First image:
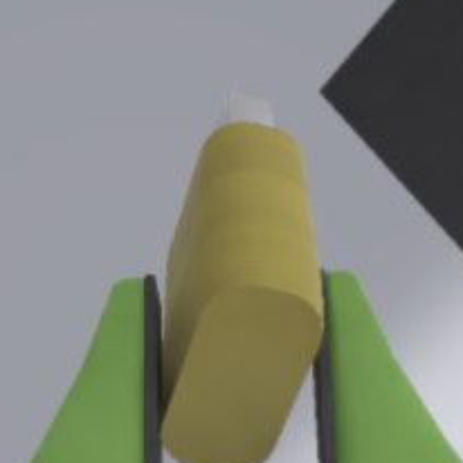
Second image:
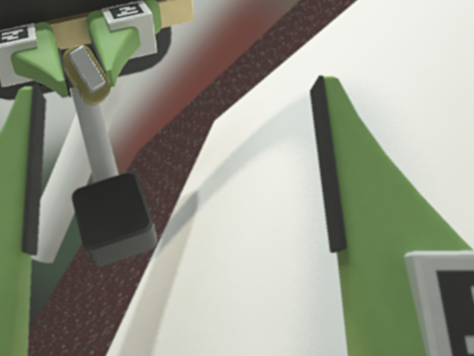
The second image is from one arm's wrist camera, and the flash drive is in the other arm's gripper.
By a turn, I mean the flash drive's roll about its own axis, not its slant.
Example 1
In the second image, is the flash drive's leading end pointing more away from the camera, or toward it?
toward
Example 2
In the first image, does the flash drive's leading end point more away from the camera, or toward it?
away
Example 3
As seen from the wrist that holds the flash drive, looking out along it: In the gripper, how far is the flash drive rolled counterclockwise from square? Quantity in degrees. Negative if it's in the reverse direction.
-18
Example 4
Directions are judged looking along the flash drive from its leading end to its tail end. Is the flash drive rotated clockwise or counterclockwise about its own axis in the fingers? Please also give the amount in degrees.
18° counterclockwise
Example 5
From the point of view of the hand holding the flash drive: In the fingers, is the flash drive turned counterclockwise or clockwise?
clockwise
